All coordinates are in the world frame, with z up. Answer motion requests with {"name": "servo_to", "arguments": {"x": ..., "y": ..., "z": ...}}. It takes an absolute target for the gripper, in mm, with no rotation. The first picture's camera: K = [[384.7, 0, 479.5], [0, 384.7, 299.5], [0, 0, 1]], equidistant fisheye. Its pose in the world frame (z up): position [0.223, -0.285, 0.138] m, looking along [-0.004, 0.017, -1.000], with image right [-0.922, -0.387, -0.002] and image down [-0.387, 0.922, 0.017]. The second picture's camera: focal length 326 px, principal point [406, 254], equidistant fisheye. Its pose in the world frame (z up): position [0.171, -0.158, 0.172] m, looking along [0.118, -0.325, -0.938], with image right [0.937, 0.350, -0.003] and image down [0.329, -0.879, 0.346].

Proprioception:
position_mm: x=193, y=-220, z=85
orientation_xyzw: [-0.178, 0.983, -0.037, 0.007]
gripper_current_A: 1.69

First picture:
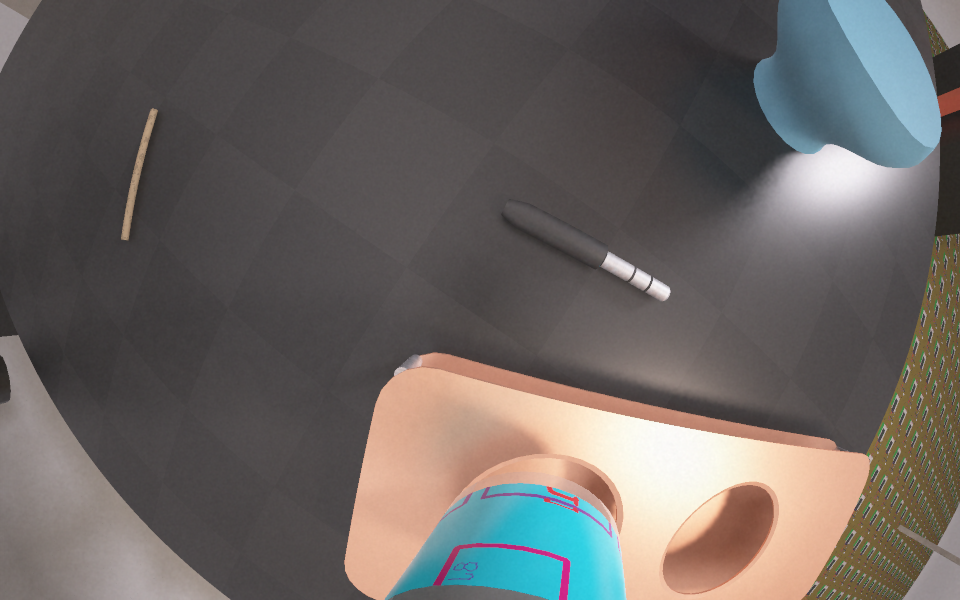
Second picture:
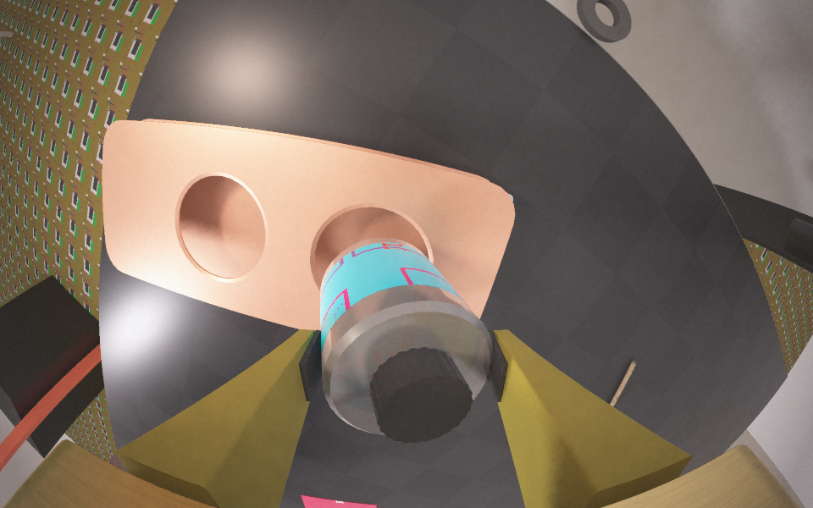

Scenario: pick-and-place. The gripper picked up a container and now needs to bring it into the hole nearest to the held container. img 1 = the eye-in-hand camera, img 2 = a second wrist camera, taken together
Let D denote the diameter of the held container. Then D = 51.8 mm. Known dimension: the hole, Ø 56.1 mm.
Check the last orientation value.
[-0.178, 0.983, -0.037, 0.007]

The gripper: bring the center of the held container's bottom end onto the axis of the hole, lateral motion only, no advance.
{"name": "servo_to", "arguments": {"x": 186, "y": -216, "z": 85}}
